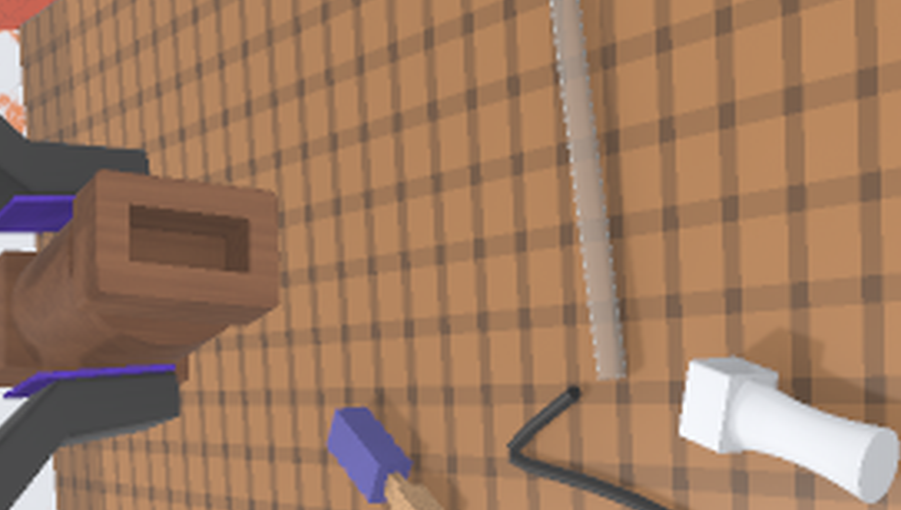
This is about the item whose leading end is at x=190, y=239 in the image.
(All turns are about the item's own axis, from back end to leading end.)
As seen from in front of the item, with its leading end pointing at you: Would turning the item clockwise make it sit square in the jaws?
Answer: No

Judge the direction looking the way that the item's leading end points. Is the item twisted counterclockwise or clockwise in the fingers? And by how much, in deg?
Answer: 8° counterclockwise
